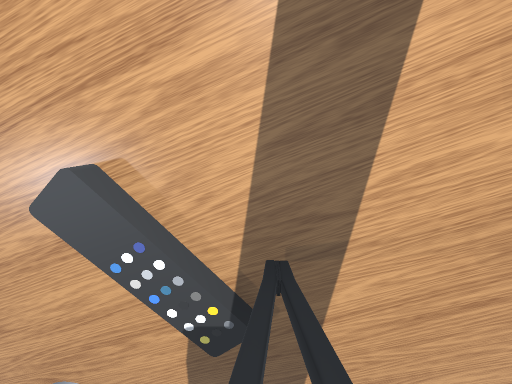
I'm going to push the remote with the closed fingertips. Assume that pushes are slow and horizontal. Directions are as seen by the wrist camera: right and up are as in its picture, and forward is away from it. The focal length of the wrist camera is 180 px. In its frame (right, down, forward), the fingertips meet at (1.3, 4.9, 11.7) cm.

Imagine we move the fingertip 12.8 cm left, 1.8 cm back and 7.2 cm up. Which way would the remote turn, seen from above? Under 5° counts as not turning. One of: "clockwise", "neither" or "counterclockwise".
neither
